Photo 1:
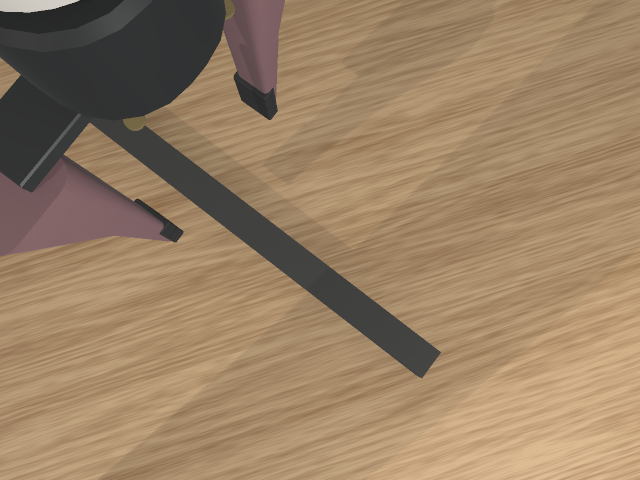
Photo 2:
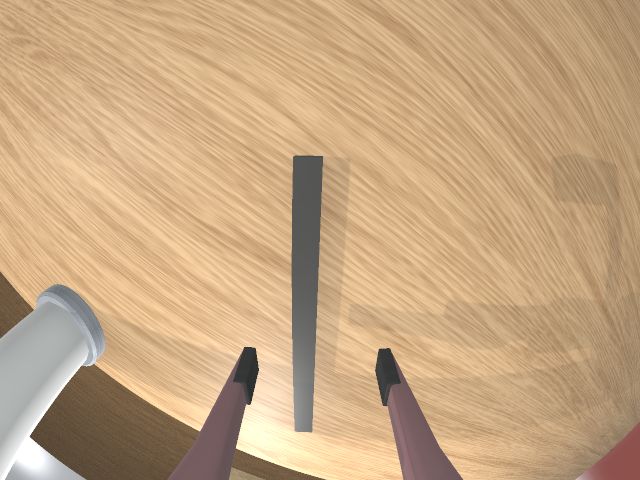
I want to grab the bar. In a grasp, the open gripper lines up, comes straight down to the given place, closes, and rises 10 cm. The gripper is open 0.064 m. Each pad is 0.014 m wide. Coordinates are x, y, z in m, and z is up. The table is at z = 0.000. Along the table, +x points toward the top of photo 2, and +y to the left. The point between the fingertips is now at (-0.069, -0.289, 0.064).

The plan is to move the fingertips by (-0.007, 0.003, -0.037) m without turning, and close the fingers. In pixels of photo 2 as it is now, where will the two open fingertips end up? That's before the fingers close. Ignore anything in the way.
(264, 328) and (362, 329)

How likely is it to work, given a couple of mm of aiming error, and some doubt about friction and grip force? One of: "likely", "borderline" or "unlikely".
unlikely

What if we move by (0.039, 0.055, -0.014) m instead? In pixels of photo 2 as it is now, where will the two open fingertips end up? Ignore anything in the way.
(162, 279) and (272, 284)

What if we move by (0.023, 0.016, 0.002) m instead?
(221, 325) and (349, 329)

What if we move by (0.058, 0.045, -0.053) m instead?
(196, 227) and (295, 227)

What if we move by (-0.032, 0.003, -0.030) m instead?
(265, 364) and (359, 365)
